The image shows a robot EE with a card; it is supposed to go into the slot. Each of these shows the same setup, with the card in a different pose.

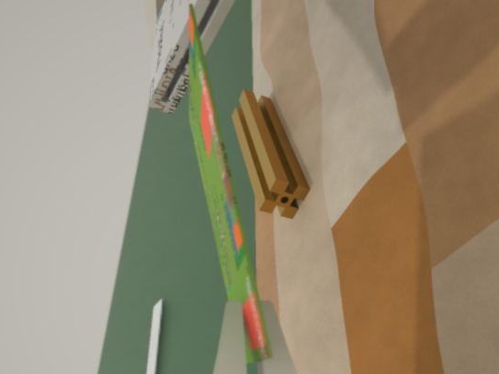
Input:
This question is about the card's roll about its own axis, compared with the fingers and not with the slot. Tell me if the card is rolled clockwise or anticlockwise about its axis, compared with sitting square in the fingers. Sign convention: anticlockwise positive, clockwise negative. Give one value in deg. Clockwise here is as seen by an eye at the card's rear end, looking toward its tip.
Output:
-1.3

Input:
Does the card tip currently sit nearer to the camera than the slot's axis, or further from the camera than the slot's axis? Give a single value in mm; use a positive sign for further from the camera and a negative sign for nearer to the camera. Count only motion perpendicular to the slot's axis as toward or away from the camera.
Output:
-3

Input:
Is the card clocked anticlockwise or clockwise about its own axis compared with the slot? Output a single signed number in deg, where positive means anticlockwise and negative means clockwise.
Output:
23.1

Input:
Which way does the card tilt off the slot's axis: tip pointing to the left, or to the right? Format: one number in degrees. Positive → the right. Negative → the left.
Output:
-14.3

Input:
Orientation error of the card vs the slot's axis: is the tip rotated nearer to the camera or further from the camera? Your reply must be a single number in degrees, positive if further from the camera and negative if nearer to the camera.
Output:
-13.1
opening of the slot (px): (193, 44)
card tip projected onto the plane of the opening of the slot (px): (192, 36)
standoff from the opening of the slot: 14 mm

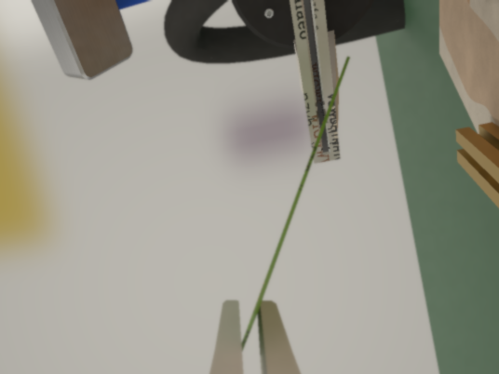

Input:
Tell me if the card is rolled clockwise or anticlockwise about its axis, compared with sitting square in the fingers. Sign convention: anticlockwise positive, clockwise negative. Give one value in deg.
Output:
-3.3

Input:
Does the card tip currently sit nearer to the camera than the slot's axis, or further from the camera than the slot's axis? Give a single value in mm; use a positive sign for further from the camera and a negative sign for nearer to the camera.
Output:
10

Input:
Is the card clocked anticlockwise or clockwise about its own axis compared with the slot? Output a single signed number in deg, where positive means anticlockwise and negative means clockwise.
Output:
-22.6

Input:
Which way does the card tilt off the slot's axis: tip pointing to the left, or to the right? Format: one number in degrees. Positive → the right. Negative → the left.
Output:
19.2

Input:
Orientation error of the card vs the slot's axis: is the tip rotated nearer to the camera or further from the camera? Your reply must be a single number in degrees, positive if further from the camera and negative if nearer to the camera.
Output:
-6.1
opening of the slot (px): (317, 83)
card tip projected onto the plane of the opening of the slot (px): (321, 111)
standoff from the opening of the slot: 9 mm

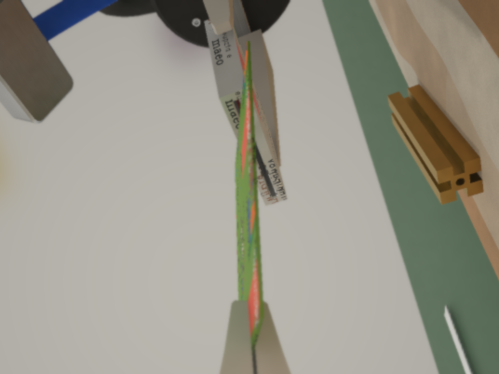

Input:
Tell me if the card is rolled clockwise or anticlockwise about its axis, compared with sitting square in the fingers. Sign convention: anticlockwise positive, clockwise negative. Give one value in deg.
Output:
0.0

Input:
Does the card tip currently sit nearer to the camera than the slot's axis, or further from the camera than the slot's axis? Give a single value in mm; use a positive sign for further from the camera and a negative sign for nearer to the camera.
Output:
-25

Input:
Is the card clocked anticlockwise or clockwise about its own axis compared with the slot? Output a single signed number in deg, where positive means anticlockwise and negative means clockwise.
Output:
-20.8

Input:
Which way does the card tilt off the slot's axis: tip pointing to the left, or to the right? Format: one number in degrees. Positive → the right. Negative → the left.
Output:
7.5

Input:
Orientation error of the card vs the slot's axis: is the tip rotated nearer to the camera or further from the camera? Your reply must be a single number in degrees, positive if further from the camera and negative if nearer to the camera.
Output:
-1.1
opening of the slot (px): (257, 155)
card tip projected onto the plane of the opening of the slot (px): (239, 105)
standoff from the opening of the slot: 3 mm

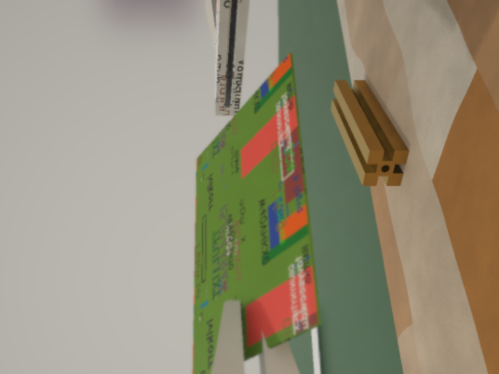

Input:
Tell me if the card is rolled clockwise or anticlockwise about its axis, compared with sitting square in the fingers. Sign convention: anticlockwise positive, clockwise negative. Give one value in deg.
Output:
-30.5

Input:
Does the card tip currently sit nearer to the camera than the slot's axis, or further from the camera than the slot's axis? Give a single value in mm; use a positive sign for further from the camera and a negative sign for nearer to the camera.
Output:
2

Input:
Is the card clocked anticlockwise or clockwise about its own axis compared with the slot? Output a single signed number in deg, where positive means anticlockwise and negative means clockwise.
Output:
-30.5

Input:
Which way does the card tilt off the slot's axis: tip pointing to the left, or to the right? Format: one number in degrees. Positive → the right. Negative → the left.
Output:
0.0

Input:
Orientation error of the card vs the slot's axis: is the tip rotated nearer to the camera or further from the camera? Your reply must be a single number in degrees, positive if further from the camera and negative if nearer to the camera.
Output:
0.0
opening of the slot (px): (231, 49)
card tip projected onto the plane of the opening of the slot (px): (236, 53)
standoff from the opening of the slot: 28 mm

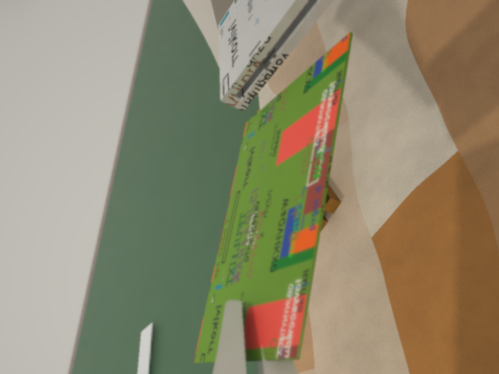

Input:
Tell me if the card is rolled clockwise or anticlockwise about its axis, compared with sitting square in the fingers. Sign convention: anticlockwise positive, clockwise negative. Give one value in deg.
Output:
-25.1

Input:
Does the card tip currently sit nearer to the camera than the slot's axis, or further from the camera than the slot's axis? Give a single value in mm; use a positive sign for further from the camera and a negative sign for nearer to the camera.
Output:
6

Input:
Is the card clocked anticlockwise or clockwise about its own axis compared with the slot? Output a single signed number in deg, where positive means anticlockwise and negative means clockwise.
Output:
2.3

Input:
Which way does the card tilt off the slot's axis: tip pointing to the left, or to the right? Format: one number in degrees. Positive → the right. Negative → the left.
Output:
15.2

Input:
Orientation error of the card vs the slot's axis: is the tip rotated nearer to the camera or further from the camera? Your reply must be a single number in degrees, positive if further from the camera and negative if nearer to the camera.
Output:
-9.7
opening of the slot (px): (285, 37)
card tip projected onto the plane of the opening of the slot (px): (287, 52)
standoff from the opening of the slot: 15 mm

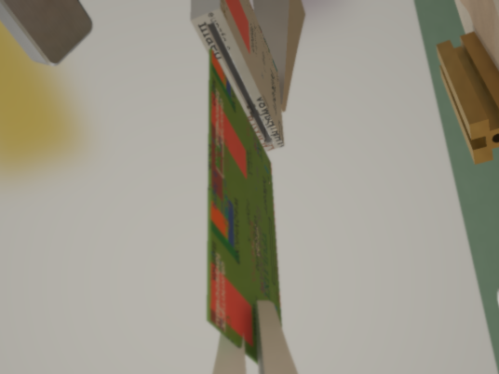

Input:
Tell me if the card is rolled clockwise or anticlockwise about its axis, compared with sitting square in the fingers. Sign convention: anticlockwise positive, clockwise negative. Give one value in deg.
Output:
25.7

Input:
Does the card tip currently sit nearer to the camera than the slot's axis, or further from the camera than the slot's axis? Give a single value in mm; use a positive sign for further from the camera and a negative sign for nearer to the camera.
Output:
0

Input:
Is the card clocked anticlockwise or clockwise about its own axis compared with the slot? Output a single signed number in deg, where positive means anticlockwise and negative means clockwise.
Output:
0.0

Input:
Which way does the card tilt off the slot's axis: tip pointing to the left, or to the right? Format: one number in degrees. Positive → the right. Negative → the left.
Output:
0.1

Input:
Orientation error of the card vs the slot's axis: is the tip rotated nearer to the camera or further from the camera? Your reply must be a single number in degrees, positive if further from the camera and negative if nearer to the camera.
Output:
0.2
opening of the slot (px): (243, 91)
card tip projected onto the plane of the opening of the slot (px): (243, 90)
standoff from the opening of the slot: 10 mm

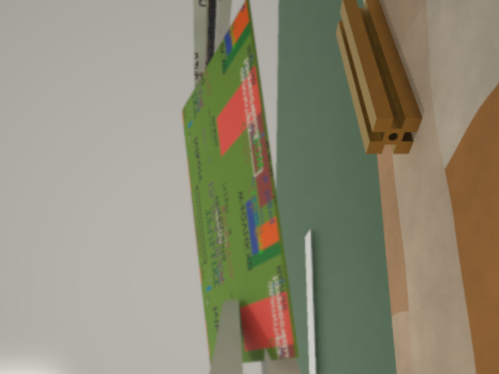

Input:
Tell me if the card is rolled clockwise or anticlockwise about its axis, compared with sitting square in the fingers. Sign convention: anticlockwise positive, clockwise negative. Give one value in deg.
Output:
-18.7

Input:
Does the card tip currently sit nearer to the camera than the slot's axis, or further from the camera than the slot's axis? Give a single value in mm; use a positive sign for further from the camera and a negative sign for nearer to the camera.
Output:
4

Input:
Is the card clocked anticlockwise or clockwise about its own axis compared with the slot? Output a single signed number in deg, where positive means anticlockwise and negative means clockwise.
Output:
-18.3

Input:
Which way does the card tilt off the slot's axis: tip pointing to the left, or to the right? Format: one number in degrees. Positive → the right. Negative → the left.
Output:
-5.7

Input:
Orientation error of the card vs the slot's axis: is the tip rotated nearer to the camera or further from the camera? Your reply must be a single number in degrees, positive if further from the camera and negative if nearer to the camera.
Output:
-3.7
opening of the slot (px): (210, 47)
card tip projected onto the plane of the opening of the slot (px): (209, 56)
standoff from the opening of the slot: 2 mm
